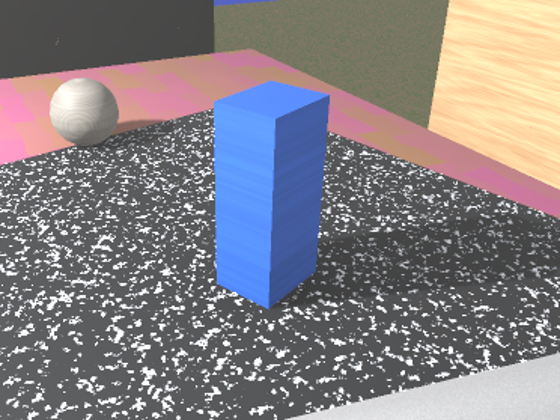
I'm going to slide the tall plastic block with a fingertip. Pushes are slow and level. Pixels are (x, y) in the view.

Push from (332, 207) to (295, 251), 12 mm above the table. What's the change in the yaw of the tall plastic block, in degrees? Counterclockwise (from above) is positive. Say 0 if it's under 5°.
-26
